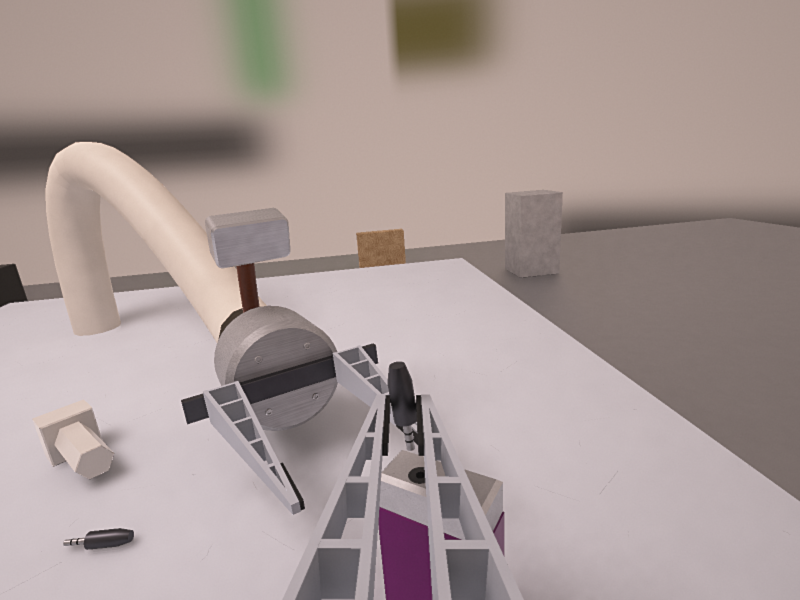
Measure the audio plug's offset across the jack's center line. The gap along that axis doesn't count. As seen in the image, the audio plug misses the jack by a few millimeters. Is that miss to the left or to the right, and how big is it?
To the left, 3.1 mm
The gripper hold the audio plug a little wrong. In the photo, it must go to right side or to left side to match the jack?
Right side
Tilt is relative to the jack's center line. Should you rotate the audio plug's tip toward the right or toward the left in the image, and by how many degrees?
Toward the left, 5°
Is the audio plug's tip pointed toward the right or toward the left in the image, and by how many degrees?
Toward the right, 5°
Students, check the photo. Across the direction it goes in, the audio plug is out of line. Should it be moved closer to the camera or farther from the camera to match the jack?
Closer
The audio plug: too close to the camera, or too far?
Too far
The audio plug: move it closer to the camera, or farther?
Closer
